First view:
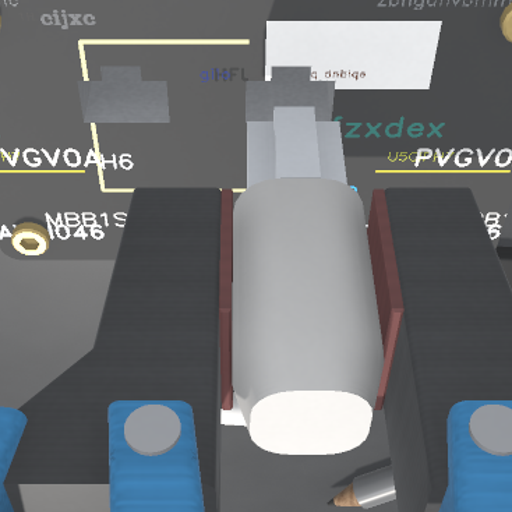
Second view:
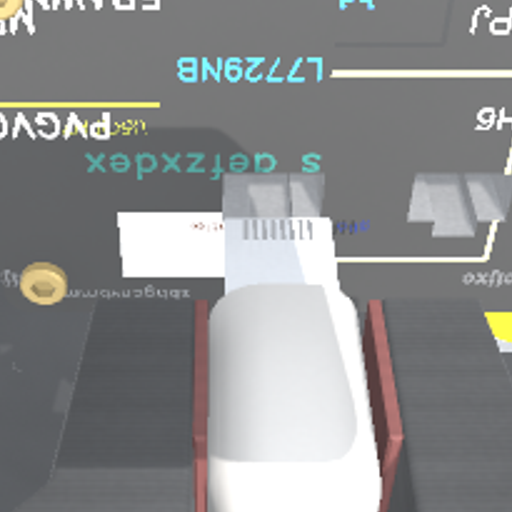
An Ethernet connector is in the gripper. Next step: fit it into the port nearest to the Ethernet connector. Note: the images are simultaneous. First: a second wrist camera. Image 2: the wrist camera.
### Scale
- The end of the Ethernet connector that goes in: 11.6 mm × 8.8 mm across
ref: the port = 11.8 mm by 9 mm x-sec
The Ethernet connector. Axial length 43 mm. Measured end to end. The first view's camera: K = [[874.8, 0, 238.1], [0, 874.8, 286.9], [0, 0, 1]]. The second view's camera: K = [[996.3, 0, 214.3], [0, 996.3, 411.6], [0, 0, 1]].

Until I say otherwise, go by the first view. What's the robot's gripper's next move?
It's lined up and straight, so push it straight in.
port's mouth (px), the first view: (289, 102)
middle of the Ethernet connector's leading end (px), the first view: (291, 140)
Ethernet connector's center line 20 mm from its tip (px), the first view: (299, 251)
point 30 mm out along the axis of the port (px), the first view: (299, 262)
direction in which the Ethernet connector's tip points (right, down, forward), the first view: [0.00, -0.74, 0.67]
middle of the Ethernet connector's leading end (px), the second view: (275, 241)
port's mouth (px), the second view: (272, 197)
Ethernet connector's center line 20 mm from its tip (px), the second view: (284, 367)
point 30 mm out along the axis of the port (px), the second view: (284, 380)
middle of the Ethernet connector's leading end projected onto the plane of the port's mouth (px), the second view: (272, 197)
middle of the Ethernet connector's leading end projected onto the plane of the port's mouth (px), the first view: (289, 102)
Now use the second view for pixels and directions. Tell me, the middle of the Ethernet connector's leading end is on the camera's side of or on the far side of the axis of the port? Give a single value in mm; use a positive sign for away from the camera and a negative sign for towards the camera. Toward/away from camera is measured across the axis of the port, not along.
0.0
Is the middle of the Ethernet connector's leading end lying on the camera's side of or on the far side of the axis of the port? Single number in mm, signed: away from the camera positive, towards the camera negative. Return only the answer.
0.0
